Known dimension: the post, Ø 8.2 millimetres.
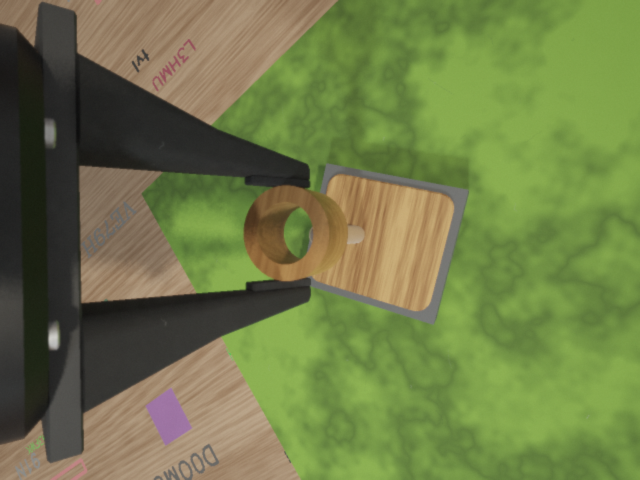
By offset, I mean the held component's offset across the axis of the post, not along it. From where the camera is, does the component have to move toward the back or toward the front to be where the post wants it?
back
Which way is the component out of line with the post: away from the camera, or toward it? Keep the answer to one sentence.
It is out of line toward the camera.
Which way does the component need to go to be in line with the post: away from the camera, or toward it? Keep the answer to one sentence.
It needs to go away from the camera.
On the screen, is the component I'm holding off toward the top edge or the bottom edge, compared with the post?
top
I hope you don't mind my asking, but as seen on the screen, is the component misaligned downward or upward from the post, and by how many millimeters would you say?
Upward, 0.8 mm
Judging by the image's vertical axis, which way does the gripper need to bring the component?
Down
